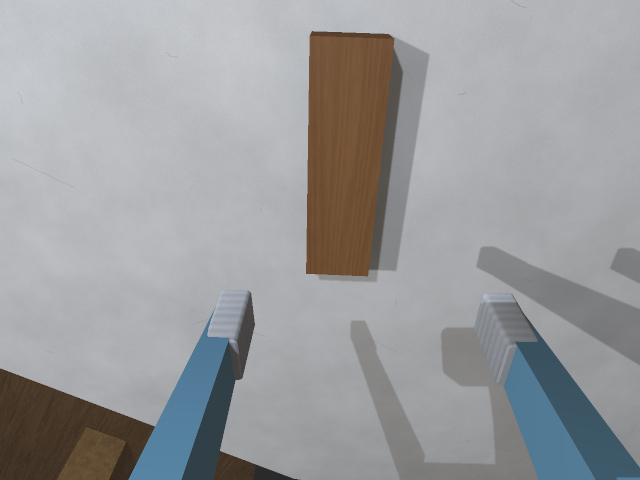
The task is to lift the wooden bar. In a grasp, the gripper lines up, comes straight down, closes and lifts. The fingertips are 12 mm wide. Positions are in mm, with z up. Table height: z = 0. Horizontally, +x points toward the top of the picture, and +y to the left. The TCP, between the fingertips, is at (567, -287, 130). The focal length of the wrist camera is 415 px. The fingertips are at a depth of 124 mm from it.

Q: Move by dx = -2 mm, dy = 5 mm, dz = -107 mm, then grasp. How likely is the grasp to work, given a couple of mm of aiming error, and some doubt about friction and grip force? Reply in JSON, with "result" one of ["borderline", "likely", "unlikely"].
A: {"result": "borderline"}
